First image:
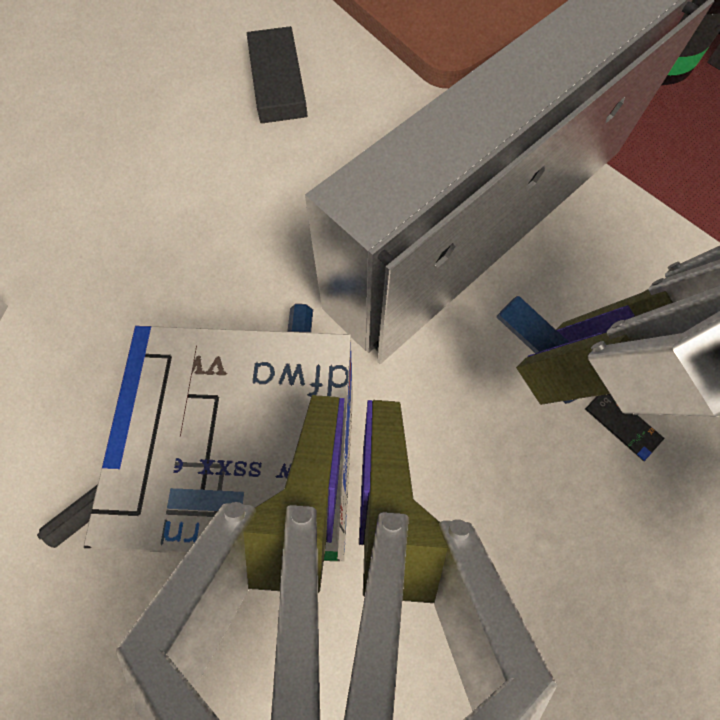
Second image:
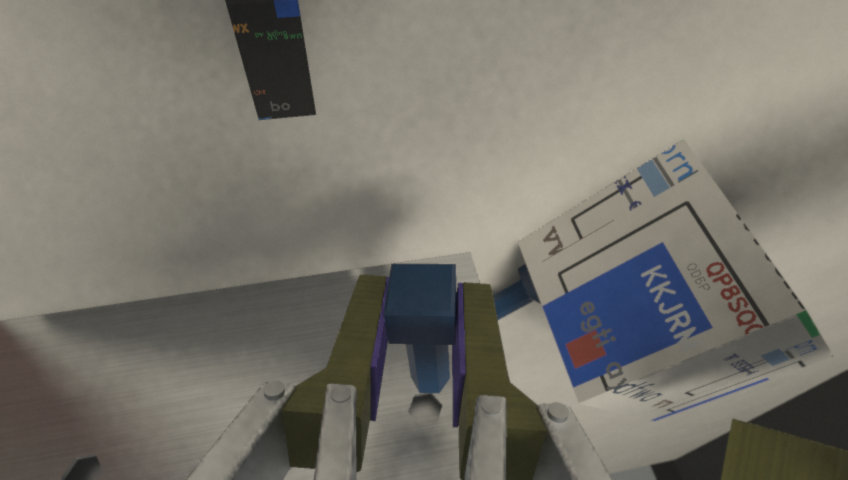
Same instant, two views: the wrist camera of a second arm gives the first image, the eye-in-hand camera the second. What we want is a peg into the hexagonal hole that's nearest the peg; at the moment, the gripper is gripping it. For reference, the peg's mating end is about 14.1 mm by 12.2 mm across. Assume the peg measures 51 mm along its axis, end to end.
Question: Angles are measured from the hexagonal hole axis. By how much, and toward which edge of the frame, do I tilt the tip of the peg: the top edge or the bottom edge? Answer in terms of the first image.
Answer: 2.5° toward the bottom edge

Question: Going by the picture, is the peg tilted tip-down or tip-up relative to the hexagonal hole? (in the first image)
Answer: tip-up

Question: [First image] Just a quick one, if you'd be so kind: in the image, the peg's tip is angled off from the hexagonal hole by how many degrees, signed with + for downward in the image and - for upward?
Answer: -2.5°

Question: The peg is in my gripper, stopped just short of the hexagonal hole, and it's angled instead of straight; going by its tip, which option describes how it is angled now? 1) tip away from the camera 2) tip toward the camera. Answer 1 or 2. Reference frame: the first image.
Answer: 2

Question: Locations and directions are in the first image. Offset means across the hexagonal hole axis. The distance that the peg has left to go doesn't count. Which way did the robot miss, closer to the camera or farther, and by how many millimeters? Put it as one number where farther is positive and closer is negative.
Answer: -1 mm
